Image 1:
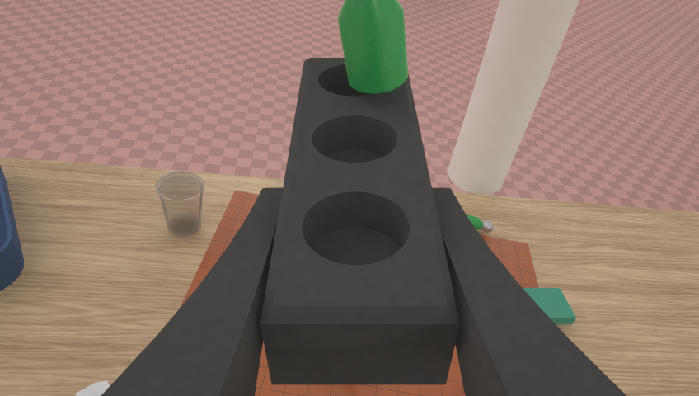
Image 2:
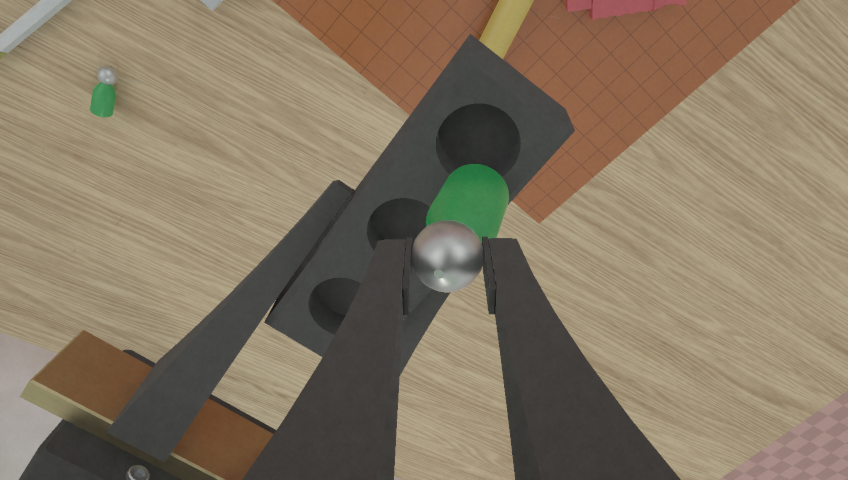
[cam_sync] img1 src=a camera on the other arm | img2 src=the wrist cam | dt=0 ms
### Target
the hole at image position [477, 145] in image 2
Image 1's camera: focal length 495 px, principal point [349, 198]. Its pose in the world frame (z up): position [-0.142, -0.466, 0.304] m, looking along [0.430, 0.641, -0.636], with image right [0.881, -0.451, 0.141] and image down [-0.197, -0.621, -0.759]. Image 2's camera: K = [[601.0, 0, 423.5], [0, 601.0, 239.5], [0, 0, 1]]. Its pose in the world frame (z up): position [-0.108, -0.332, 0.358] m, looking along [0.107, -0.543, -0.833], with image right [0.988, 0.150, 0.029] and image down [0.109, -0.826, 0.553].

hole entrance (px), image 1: [353, 79]
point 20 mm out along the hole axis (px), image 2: [477, 187]
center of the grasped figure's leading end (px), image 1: [378, 78]
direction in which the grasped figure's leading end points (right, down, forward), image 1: [0.15, 0.70, 0.70]
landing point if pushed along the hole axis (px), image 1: [377, 93]
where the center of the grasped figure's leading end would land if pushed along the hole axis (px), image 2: [476, 186]

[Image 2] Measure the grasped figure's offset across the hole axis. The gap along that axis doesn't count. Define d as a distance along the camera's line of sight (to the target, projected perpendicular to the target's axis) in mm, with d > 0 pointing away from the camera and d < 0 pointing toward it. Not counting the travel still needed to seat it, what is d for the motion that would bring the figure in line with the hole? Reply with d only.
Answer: -8.6
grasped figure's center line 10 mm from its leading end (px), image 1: [372, 34]
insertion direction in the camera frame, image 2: [0.08, -0.48, 0.88]
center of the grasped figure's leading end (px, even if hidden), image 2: [476, 194]

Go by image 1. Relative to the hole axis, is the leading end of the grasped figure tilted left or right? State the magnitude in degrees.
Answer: right, 8.3°
